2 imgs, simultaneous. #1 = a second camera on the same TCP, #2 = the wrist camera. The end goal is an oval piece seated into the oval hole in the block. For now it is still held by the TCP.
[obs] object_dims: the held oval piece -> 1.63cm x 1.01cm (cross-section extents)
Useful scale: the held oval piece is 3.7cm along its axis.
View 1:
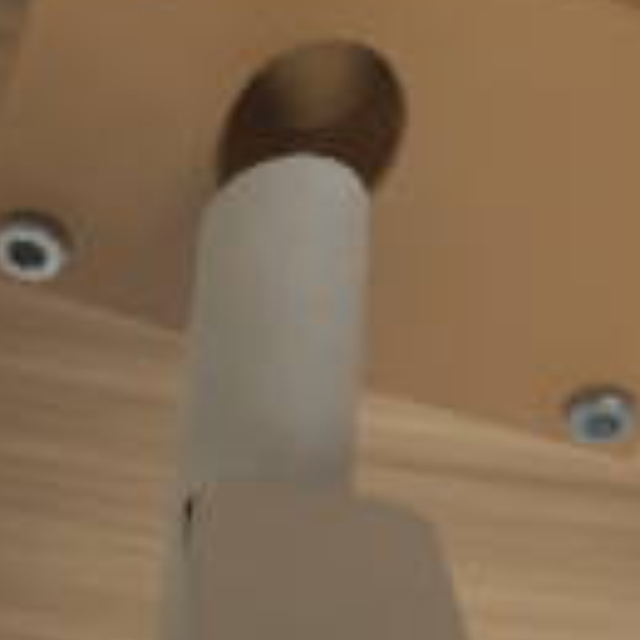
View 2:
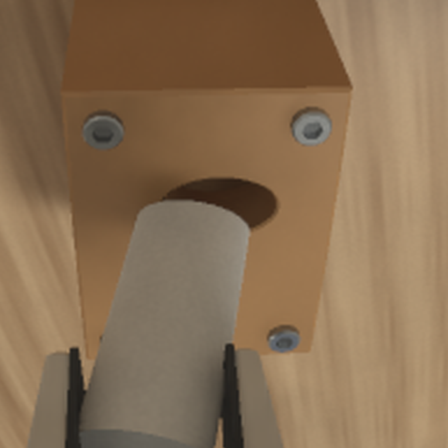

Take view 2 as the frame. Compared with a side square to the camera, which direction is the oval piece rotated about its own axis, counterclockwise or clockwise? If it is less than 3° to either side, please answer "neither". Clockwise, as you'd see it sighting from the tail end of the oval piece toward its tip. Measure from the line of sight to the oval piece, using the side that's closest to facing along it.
Counterclockwise

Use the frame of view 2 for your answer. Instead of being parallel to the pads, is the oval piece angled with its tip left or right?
Right

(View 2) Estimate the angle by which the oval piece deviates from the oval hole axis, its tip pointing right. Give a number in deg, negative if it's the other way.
+13

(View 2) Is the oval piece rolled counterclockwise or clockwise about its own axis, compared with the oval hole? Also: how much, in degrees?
0°

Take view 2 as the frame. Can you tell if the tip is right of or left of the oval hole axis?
Left

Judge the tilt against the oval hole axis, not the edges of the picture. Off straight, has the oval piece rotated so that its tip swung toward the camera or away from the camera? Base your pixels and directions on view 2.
Toward the camera

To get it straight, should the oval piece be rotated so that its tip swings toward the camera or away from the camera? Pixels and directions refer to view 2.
Away from the camera
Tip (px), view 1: [283, 224]
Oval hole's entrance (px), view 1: [309, 142]
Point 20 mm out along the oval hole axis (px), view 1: [284, 373]
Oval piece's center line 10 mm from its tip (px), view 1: [272, 359]
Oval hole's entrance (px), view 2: [219, 208]
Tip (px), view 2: [192, 226]
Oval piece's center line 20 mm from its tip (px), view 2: [167, 337]
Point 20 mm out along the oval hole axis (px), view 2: [231, 308]
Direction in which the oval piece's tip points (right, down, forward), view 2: [0.17, -0.59, 0.79]
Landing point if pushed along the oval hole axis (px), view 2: [191, 209]
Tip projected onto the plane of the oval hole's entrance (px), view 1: [288, 184]
